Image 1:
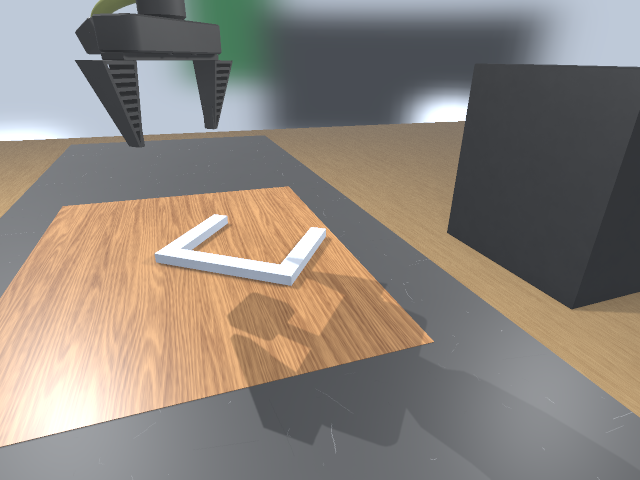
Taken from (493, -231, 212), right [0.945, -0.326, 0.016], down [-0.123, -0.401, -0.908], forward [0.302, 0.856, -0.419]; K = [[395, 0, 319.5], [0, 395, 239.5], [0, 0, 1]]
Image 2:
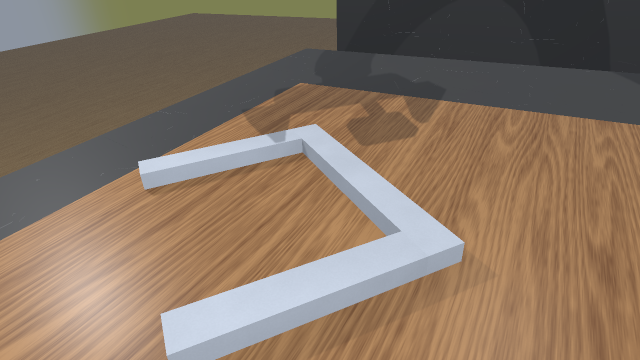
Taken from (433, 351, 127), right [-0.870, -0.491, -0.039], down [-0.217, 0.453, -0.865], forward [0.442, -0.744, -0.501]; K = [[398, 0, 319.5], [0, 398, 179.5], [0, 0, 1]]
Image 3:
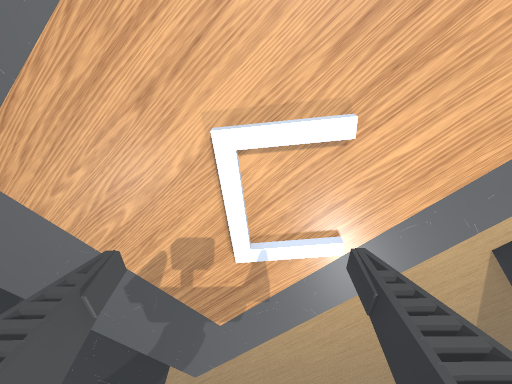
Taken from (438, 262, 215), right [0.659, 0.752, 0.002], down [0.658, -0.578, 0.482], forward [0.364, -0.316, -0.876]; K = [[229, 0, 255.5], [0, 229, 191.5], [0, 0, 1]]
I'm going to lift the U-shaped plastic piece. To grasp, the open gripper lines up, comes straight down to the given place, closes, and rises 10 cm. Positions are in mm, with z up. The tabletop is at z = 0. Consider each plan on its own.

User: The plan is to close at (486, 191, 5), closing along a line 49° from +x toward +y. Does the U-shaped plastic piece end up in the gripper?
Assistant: Yes.

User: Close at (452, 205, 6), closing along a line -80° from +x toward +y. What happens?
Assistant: It slips out as the fingers close.

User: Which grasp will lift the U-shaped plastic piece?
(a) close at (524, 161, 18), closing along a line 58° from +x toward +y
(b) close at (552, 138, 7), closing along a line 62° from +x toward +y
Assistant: (b)

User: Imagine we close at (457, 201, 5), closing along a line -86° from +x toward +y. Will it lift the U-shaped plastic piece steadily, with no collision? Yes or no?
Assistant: No

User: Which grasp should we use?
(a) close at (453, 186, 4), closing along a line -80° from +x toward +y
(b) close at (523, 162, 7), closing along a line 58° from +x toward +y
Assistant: (b)

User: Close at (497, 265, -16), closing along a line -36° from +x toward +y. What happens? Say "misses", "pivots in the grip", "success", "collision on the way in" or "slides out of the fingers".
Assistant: collision on the way in

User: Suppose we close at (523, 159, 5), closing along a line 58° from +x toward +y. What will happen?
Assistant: It's held firmly, and lifts cleanly.

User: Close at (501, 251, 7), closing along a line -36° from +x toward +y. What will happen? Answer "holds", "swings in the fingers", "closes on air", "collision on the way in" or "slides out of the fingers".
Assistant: holds

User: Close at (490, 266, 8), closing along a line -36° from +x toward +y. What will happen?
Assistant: It's held firmly, and lifts cleanly.
